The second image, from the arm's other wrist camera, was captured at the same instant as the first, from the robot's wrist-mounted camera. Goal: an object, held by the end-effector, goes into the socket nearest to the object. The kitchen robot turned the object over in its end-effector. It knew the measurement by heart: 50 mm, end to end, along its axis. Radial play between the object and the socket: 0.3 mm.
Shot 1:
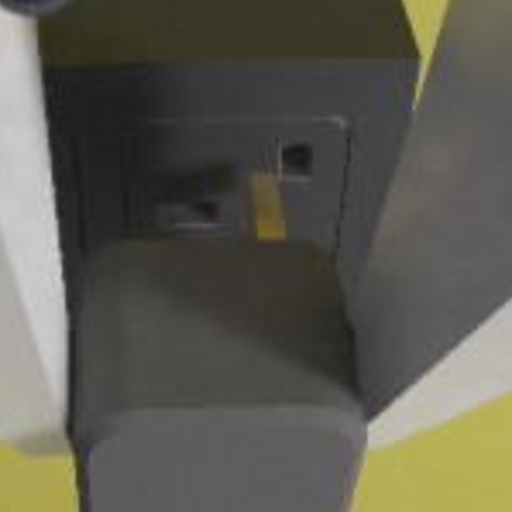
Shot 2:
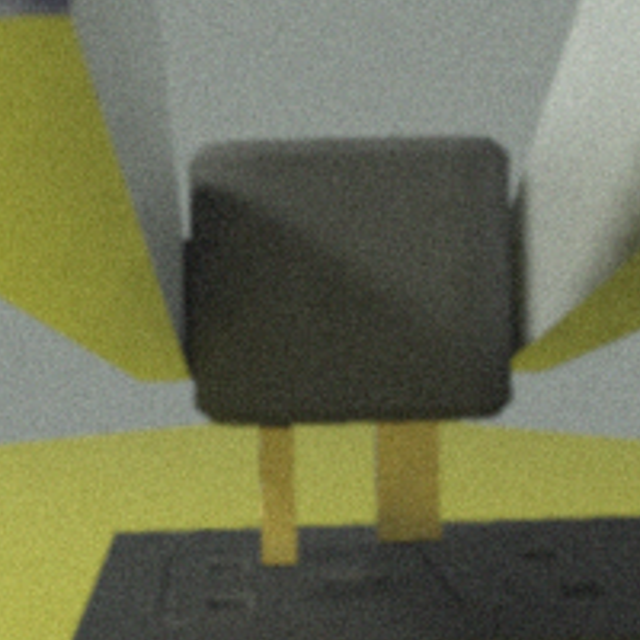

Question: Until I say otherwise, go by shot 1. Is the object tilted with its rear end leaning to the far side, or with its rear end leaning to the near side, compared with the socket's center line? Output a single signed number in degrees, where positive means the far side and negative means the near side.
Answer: 0
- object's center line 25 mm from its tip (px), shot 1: (207, 355)
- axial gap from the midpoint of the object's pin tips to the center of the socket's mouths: 4.5 mm
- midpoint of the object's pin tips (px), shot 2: (350, 542)
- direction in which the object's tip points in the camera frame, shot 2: [0.02, 1.00, 0.06]
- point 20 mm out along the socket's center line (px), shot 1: (244, 304)
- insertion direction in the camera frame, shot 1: [-0.03, -0.82, 0.57]

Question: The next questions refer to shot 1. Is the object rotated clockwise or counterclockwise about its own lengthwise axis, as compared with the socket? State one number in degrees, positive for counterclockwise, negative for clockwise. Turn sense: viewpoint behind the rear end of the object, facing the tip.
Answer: -1
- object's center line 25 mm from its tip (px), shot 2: (346, 350)
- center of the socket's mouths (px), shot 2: (303, 579)
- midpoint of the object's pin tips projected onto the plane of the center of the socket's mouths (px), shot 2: (351, 577)
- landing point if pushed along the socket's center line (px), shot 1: (196, 216)
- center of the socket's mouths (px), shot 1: (234, 213)
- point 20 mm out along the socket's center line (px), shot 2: (299, 425)
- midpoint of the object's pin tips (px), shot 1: (197, 236)

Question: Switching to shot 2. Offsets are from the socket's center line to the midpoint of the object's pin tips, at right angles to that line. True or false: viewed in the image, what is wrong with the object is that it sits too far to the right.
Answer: True

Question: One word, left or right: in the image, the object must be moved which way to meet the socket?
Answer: left
